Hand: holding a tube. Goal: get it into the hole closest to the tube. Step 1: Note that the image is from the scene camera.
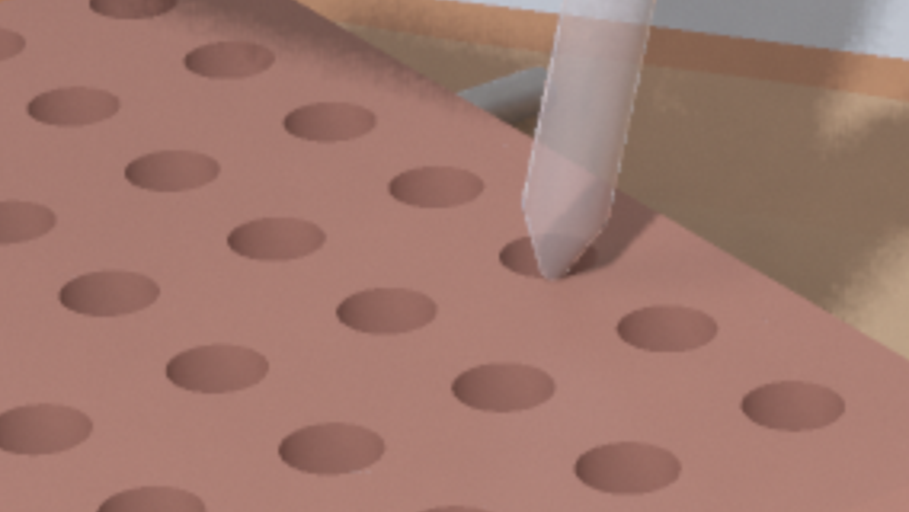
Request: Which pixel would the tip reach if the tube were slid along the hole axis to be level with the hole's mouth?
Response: (551, 277)
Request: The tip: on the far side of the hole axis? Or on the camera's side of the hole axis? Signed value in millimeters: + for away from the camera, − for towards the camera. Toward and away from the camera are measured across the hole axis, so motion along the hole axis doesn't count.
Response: -5.1
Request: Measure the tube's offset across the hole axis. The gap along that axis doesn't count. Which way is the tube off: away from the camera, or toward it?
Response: toward
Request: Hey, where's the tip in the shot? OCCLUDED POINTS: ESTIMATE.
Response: (551, 274)
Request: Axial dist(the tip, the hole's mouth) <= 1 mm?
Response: yes
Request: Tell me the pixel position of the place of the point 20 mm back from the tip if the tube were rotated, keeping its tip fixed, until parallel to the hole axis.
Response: (550, 100)
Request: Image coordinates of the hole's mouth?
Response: (548, 255)
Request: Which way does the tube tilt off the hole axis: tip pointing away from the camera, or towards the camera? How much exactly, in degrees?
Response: away, 8 degrees
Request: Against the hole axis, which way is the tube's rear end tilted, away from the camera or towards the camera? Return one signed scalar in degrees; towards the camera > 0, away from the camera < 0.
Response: 8
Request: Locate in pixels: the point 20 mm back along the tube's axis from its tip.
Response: (584, 116)
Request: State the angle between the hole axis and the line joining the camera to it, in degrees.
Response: 63 degrees
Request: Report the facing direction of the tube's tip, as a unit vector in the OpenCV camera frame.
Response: [-0.20, 0.85, 0.50]
